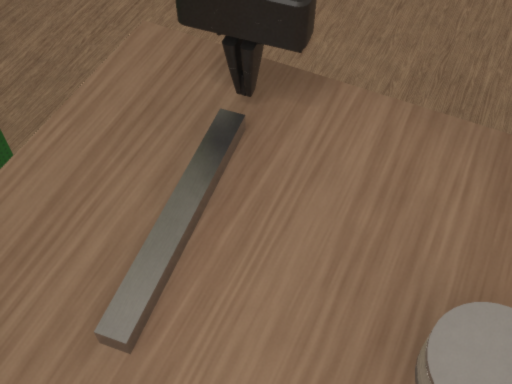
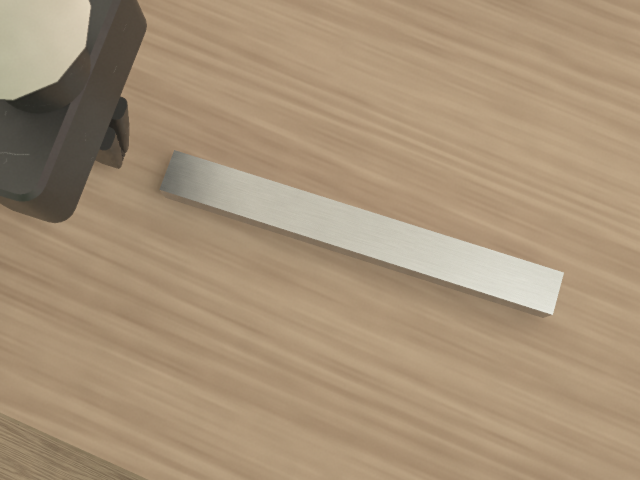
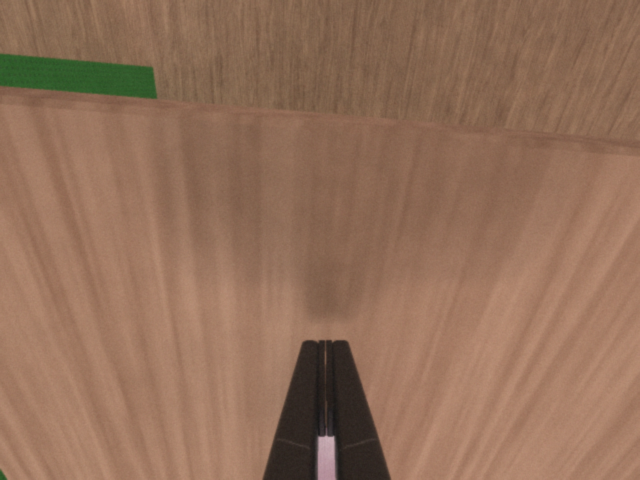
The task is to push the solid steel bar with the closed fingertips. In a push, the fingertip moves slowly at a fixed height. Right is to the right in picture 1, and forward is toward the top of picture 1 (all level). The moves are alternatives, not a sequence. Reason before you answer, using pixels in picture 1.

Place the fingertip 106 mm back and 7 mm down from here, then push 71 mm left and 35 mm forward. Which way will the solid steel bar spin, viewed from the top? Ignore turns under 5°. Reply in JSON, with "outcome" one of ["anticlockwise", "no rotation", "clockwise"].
Center of mass: (181, 215)
Path: (244, 188) to (161, 155)
Looking along the push, its line passes 47 mm right of the center of mass.
Pushing on the right turns it counterclockwise.
Answer: {"outcome": "anticlockwise"}

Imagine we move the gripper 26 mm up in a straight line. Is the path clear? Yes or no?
Path of the gripper's tip: (245, 91) to (245, 70)
Height above the table: 14 mm to 39 mm
Nothing is in the way.
Answer: Yes
